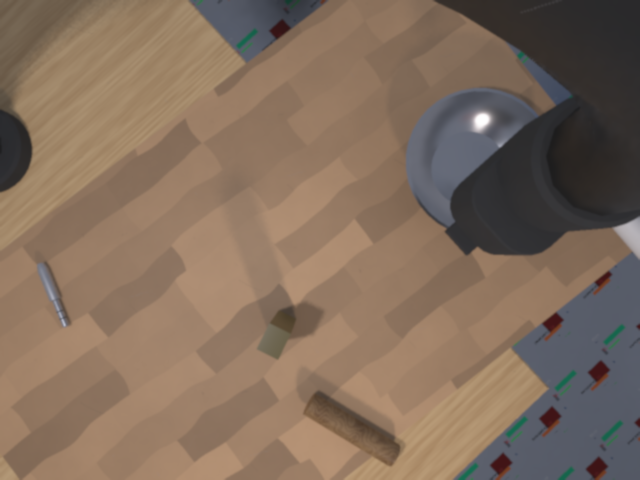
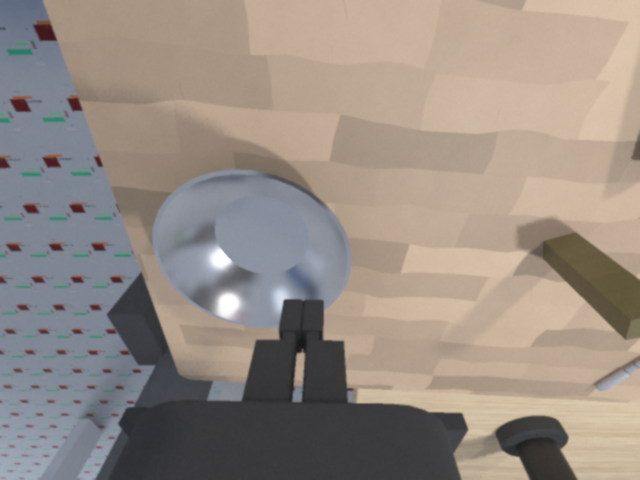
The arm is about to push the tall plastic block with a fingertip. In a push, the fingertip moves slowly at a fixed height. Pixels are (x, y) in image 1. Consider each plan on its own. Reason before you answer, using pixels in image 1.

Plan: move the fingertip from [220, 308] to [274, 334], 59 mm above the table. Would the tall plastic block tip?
Center of mass: [278, 332]
The push is 59 mm up, and the edge of the base is 10 mm past the center of mass.
Tipping takes table friction over about 0.2, and most tables have more.
Answer: Yes.

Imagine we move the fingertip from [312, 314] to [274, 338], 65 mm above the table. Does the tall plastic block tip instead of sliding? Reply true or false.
Center of mass: [278, 332]
The push is 65 mm up, and the edge of the base is 15 mm past the center of mass.
Tipping takes table friction over about 0.2, and most tables have more.
Answer: true
